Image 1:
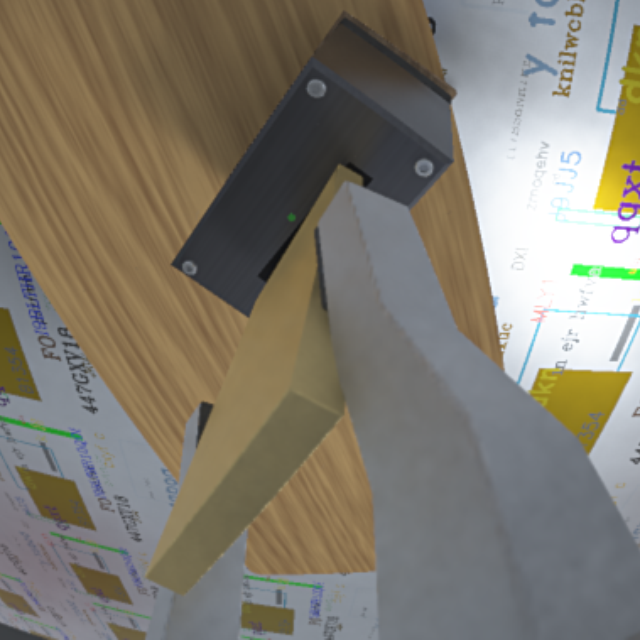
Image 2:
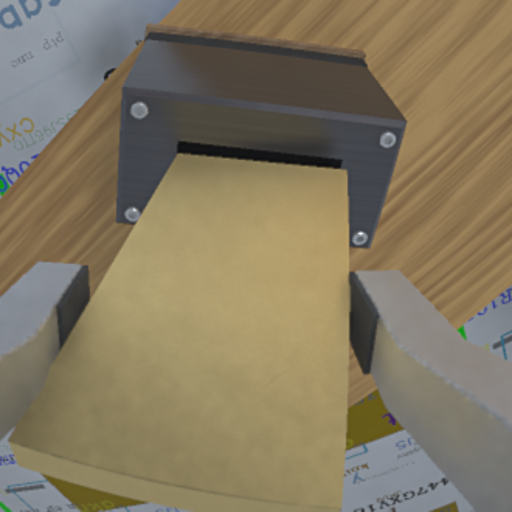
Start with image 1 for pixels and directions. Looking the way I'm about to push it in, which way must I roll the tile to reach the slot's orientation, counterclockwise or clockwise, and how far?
Clockwise, 6°.
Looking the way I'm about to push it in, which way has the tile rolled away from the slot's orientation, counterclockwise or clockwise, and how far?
Counterclockwise, 6°.
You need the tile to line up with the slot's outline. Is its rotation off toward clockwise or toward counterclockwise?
It's off toward counterclockwise.
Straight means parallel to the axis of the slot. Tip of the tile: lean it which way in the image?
Right
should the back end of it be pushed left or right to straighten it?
left
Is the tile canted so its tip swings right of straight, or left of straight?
Left
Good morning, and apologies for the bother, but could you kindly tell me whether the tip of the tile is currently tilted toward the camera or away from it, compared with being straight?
Away
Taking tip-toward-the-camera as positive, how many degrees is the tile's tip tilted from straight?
-10 degrees
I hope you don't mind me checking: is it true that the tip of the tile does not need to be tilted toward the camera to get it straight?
No
